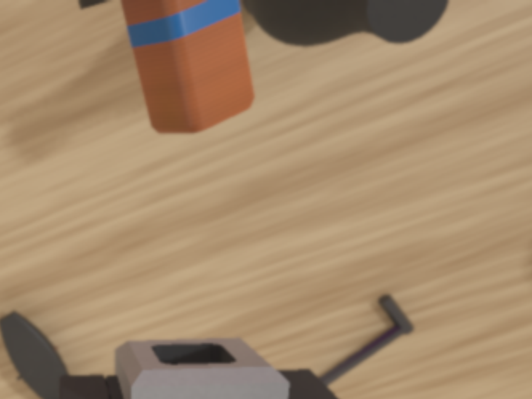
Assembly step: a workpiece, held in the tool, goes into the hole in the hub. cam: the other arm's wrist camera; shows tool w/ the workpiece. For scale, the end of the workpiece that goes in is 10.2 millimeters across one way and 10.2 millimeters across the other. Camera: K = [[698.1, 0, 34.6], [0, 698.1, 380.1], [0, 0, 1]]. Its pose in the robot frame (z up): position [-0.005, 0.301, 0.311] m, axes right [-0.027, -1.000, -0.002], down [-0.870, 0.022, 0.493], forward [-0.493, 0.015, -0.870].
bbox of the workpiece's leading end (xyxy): [153, 105, 256, 134]
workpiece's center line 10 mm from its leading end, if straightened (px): (207, 32)

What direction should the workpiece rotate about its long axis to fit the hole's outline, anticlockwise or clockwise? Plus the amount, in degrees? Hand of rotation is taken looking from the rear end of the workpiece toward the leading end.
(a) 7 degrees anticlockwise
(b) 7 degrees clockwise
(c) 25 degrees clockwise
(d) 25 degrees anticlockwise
c
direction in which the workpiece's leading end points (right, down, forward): [0.32, 0.83, 0.46]

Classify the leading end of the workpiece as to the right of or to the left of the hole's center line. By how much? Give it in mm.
0 mm

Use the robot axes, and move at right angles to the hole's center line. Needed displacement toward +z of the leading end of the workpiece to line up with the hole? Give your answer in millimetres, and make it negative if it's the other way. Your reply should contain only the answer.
0
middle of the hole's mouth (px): (192, 353)

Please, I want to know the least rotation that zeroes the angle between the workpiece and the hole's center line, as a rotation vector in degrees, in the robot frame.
[-3, 11, -17]

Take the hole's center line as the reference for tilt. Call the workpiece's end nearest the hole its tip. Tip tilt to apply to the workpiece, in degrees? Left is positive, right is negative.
+14°

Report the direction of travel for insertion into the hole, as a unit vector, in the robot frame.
[-0.98, 0.00, 0.20]
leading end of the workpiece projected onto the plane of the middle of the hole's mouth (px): (192, 353)
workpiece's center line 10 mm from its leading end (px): (185, 36)
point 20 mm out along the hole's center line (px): (198, 206)

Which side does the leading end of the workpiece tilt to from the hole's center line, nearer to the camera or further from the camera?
further
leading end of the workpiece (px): (203, 119)
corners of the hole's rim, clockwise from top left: (148, 344), (219, 342), (240, 363), (161, 365)

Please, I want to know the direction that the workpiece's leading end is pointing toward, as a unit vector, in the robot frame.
[-0.96, -0.29, 0.01]
